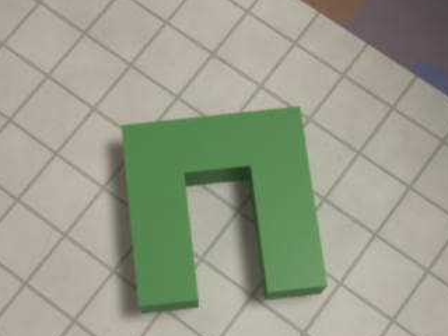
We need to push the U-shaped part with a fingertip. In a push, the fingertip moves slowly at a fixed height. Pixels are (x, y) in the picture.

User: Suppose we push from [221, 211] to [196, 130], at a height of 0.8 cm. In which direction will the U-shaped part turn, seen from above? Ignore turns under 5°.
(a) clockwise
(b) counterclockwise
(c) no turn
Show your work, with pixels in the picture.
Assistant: In the picture, it goes mostly up.
The center of mass is at [220, 200].
The push's line passes through the center of mass.
Pushing up, through the center of mass, slides it with almost no turn.
Answer: c
